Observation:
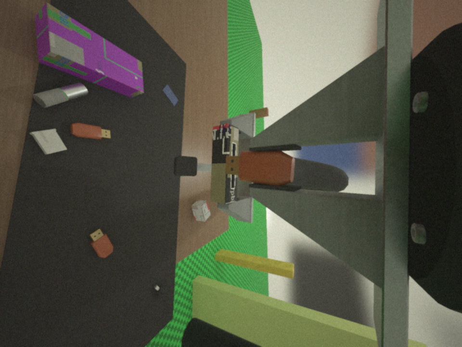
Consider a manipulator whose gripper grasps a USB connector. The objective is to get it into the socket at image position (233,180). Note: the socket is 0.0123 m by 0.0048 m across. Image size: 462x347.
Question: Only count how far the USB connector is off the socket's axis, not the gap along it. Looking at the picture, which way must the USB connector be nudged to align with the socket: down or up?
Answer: Down
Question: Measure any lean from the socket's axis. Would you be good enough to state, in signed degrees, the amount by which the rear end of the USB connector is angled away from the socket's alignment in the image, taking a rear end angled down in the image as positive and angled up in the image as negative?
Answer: +4.0°
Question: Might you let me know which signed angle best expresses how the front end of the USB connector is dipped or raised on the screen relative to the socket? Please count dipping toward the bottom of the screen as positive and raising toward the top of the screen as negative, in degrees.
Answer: -4.0°
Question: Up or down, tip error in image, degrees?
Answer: Up 4.0°
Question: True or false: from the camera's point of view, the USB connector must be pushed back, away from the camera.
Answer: True
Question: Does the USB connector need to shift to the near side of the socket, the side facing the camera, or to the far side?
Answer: far
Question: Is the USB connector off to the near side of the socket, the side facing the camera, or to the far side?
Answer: near
